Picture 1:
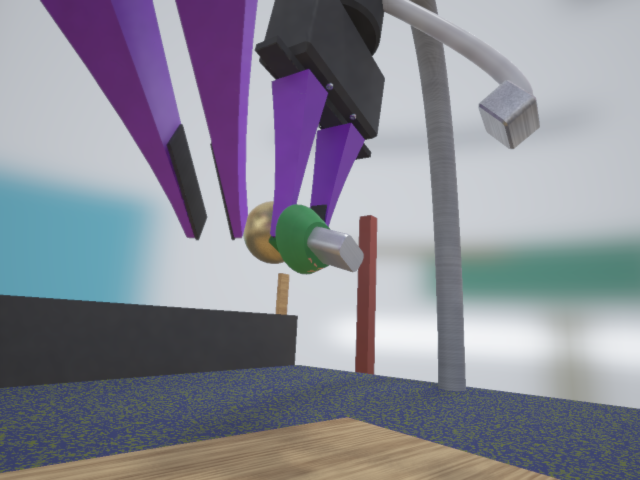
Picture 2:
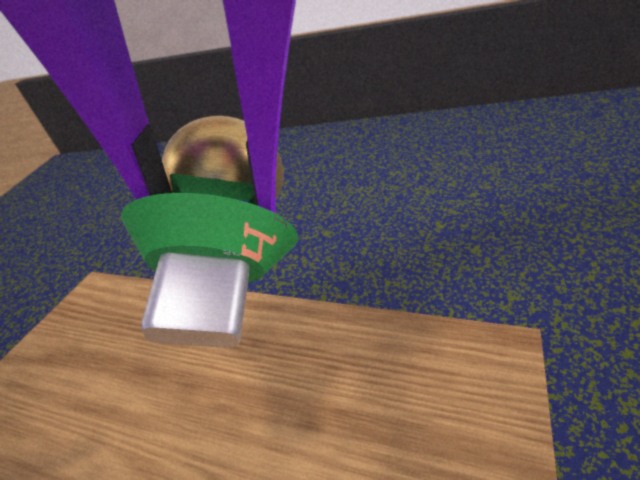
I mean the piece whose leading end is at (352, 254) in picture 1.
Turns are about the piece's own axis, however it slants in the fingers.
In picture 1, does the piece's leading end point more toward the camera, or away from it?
Toward
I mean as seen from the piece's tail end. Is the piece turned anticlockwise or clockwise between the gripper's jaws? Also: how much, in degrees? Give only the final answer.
11.9° anticlockwise
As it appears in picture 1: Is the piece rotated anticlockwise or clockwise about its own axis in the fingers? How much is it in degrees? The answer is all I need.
11.9° clockwise
